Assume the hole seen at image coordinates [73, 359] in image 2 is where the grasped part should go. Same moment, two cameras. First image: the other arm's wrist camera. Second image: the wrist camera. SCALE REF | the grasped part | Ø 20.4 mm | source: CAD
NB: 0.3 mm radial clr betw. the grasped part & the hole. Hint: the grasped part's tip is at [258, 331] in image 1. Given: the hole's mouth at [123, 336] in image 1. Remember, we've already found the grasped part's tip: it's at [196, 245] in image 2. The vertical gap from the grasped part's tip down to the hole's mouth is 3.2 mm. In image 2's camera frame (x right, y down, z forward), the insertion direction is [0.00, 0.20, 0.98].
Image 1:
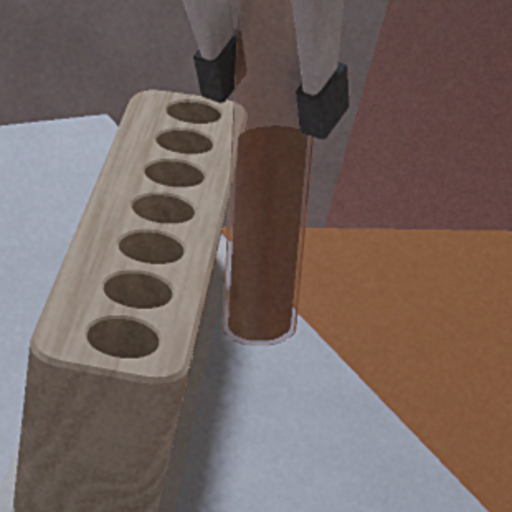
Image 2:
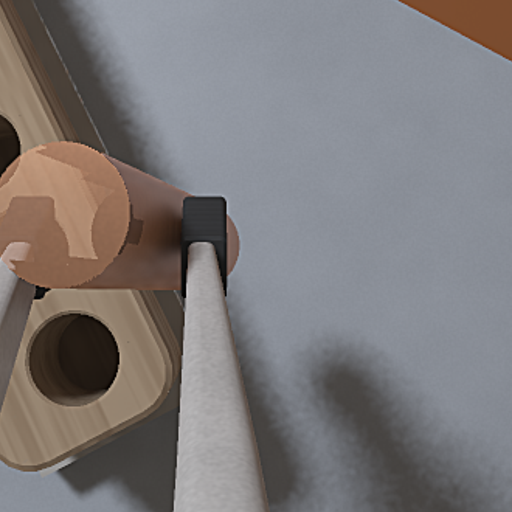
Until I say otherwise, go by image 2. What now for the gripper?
Tilt the grasped part's back end 10° right, pivoting on its tip. Move the grasped part 28.2 mm left and 25.8 mm down in the image. Then guide it straight in.
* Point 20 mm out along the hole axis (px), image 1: [133, 274]
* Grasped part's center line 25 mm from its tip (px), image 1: [264, 248]
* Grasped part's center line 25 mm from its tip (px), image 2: [173, 240]
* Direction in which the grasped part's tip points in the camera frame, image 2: [0.17, 0.19, 0.97]
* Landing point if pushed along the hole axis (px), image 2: [197, 246]
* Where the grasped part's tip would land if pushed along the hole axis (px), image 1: [256, 340]
